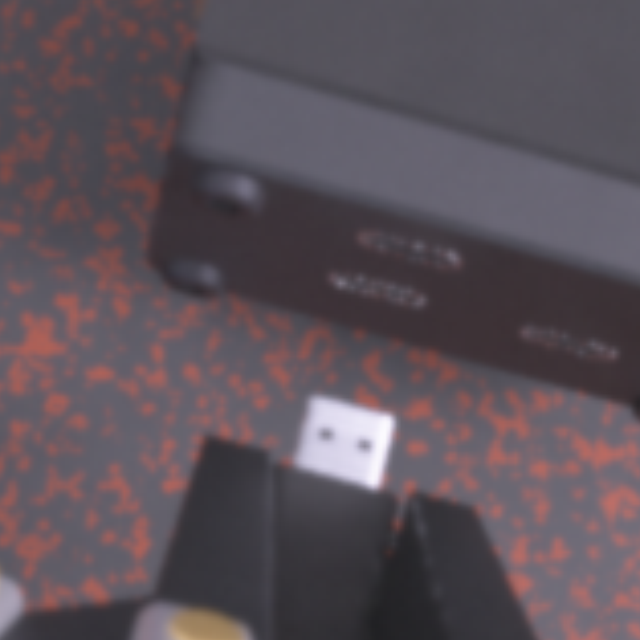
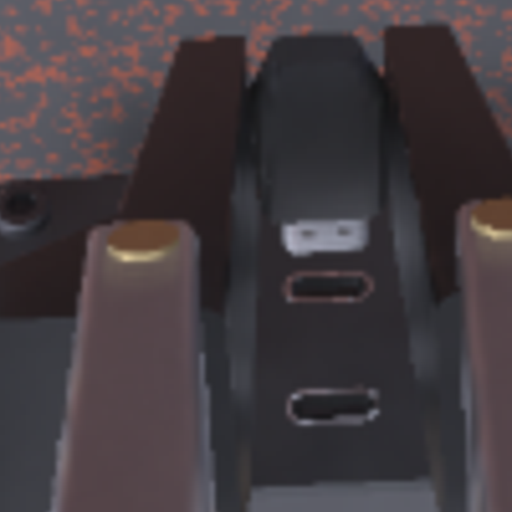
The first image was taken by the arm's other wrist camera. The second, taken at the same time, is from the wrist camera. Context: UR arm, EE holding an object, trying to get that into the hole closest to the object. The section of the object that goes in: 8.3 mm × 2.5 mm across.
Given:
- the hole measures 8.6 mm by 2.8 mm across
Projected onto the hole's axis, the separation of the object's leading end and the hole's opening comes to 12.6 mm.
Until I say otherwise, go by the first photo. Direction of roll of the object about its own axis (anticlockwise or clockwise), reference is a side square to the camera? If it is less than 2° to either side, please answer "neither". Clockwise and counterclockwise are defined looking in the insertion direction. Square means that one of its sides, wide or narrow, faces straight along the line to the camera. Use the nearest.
clockwise
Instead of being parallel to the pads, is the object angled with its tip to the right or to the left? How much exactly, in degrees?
0°
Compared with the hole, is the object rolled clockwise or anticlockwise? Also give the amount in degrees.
anticlockwise, 1°
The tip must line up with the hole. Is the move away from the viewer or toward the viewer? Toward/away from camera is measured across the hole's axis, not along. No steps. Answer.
away
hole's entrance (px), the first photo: (377,288)
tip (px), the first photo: (351,407)
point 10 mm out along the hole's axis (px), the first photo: (353,387)
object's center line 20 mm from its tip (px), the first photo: (299,622)
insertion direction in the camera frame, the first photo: [0.24, -0.93, 0.29]
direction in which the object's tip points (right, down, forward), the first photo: [0.24, -0.93, 0.29]
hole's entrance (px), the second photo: (327,287)
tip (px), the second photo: (326,241)
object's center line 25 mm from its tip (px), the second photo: (316,78)
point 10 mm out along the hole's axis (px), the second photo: (324,232)
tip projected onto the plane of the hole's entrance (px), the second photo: (330,311)
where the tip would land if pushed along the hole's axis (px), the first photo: (381,280)
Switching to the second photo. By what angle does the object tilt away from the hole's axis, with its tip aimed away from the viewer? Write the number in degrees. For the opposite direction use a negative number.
0
